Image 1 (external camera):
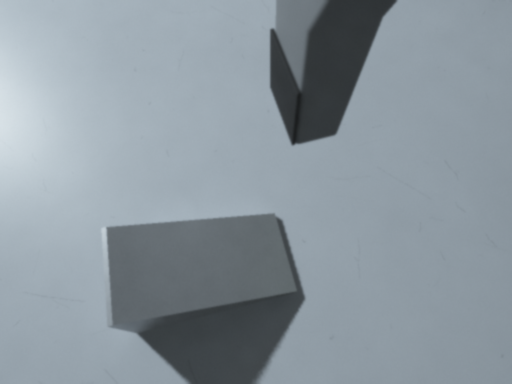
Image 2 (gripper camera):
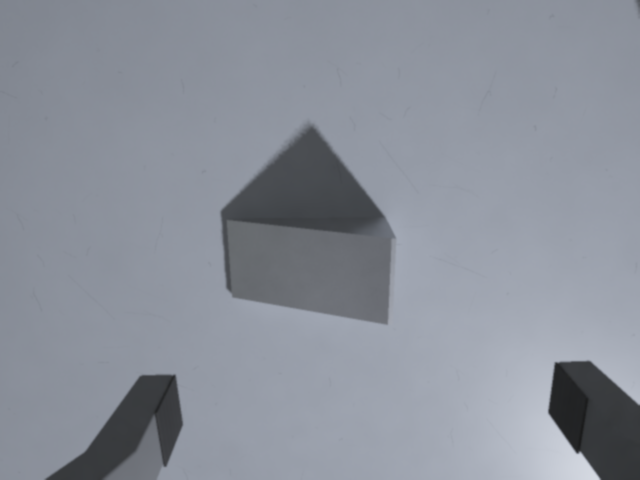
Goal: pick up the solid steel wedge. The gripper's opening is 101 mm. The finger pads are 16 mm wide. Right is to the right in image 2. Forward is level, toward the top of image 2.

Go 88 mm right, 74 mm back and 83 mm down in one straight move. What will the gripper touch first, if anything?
Nothing
